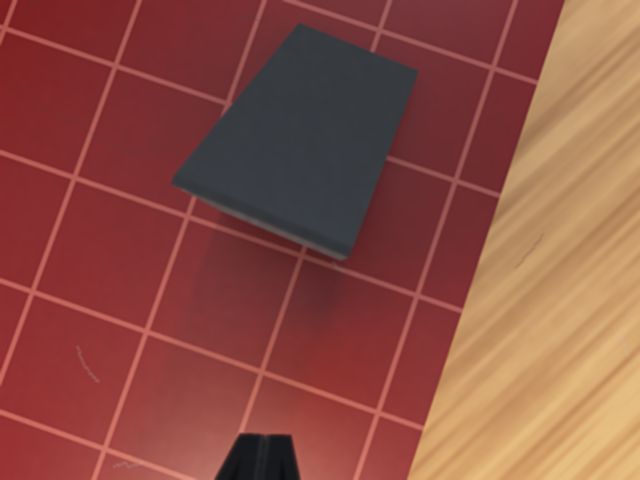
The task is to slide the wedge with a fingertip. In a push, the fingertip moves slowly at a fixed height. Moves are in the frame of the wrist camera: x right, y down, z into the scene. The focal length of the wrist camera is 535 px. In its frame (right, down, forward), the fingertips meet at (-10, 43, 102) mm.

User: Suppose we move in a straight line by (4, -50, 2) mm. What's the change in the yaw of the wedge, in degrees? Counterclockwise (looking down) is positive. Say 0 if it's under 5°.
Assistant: 0
